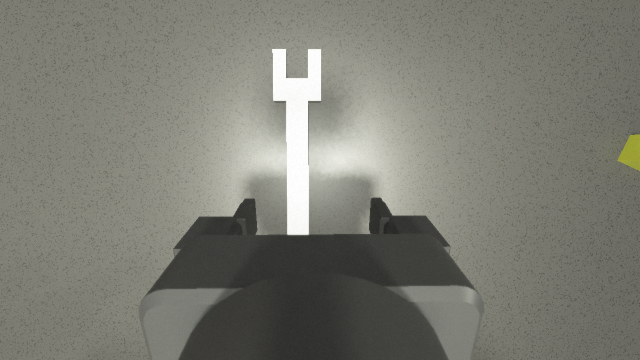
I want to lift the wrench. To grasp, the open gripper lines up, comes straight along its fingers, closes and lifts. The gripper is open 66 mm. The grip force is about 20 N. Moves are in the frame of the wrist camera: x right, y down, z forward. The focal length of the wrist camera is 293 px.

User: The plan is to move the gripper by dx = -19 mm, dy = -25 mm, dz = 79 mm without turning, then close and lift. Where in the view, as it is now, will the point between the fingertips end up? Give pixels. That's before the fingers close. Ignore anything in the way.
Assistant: (293, 173)

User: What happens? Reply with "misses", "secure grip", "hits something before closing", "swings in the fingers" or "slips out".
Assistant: misses
